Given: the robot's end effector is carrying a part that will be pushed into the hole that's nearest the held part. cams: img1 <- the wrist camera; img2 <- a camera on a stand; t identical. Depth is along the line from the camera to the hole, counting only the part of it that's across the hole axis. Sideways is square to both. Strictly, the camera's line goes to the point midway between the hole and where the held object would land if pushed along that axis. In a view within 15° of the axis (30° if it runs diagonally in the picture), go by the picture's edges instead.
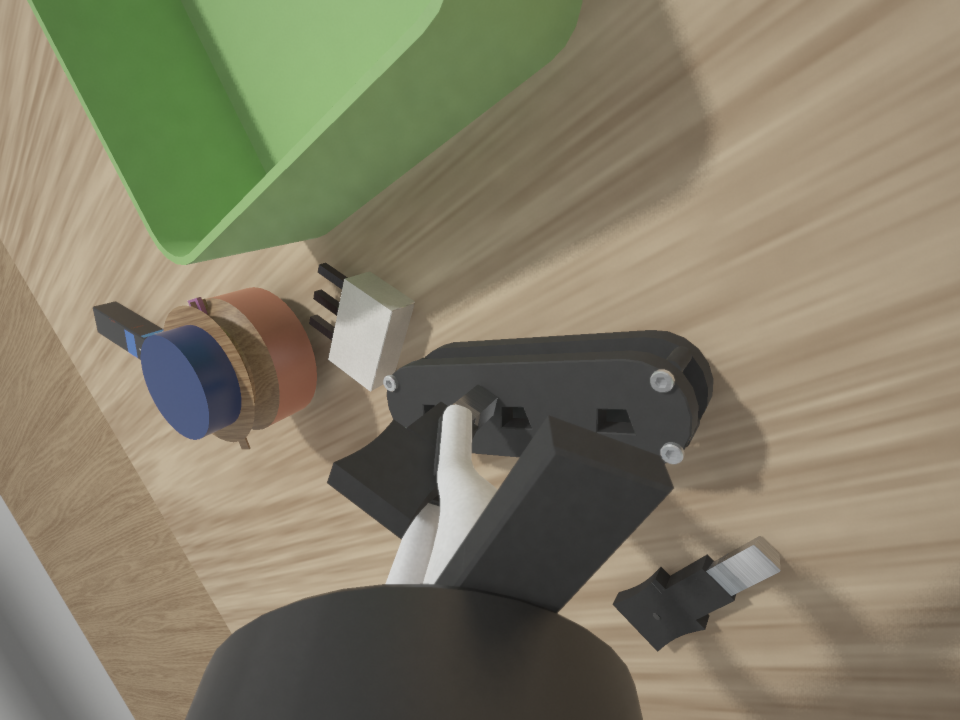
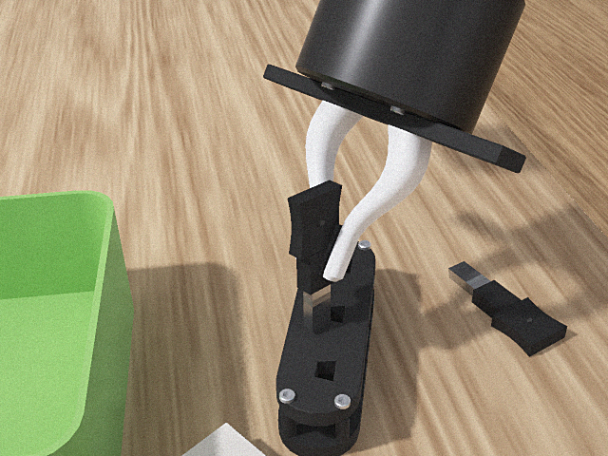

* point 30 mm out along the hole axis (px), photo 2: (335, 251)
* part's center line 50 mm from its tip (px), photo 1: (385, 485)
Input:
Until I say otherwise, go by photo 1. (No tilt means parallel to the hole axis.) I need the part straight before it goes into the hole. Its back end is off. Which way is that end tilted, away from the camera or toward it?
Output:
Toward the camera.
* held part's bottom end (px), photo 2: (316, 324)
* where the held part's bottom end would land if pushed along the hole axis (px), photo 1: (485, 397)
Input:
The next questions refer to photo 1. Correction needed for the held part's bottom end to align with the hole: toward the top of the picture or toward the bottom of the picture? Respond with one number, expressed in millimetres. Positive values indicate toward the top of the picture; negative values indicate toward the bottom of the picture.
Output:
-9.9
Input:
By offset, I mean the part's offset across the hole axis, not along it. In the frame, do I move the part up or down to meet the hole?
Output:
down
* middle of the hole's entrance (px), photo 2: (335, 313)
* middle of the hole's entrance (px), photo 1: (513, 417)
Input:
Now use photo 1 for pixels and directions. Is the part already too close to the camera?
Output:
No
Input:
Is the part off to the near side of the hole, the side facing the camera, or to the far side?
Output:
far
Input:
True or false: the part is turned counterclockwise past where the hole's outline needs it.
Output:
False
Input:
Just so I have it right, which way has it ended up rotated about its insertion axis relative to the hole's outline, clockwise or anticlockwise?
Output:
Clockwise
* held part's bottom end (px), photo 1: (484, 398)
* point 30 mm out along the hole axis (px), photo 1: (454, 468)
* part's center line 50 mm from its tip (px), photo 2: (315, 207)
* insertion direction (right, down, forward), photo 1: [0.54, -0.33, 0.77]
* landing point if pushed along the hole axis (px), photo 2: (316, 326)
